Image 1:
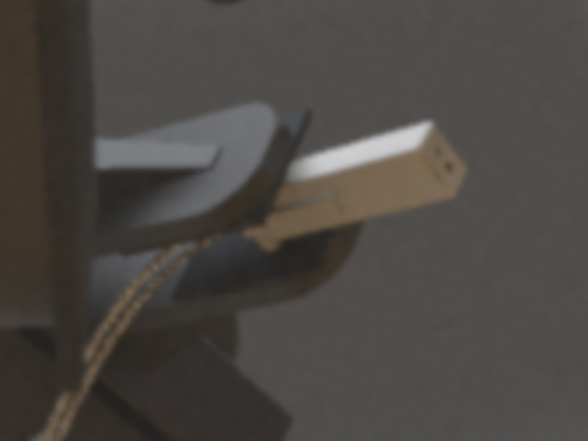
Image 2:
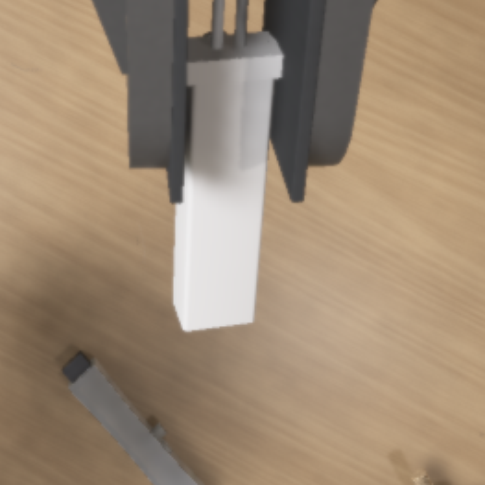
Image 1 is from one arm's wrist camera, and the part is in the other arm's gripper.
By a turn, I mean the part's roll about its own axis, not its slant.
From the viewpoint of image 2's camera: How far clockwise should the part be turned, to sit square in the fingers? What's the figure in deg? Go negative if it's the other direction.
10
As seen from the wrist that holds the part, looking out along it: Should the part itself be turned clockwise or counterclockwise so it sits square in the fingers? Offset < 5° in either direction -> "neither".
Clockwise
